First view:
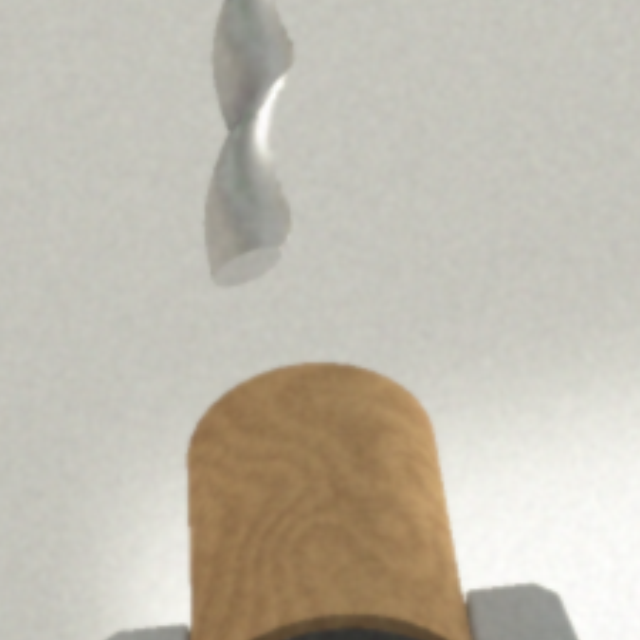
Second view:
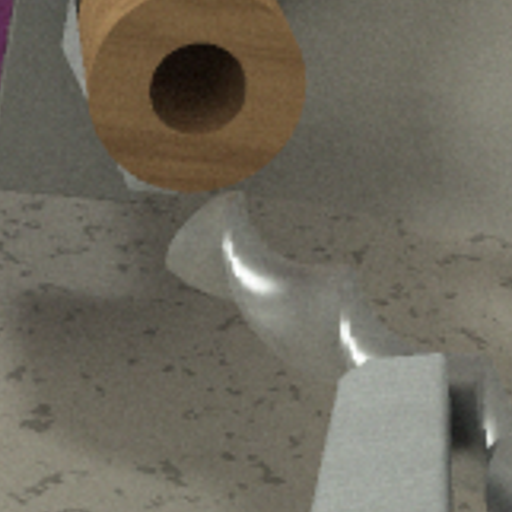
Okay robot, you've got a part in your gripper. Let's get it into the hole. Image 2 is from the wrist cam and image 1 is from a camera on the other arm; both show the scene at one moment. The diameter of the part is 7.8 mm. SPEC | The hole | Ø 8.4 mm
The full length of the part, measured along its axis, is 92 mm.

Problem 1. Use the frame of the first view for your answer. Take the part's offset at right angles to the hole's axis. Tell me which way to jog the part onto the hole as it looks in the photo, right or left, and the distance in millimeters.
Right, 4 millimeters

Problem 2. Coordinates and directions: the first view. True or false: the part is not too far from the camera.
False

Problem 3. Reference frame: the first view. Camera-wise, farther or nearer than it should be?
Farther

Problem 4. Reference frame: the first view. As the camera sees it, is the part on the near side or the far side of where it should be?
the far side

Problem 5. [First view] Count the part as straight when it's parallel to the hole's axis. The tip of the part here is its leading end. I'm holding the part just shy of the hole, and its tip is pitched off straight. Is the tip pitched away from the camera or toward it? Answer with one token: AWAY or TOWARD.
AWAY

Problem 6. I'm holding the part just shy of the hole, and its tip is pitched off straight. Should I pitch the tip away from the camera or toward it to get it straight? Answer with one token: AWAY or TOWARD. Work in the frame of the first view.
TOWARD

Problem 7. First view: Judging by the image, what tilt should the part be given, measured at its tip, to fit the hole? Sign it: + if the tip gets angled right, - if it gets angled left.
5°

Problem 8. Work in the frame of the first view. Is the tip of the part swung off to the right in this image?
No.

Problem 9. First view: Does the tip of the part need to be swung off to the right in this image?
Yes.
